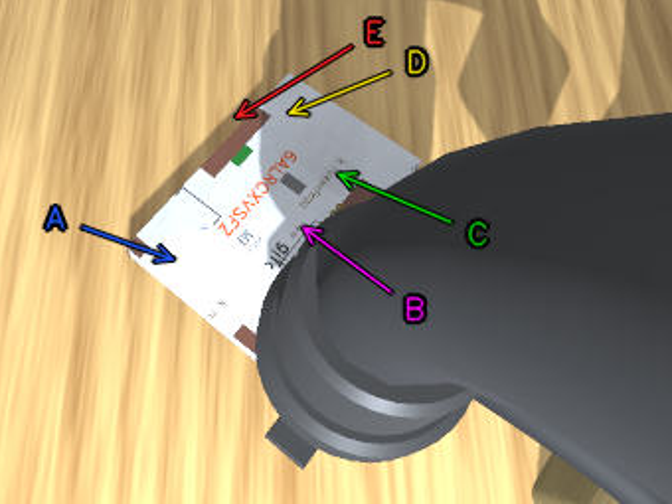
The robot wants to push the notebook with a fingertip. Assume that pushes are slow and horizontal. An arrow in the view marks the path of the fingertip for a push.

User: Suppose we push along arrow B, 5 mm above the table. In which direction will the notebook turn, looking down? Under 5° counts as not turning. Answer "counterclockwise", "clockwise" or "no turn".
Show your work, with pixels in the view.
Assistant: The push goes from (391, 292) to (304, 228).
In the view, it goes mostly left.
The center of mass is at (276, 207).
The push's line passes through the center of mass.
Pushing left, through the center of mass, slides it with almost no turn.
Answer: no turn
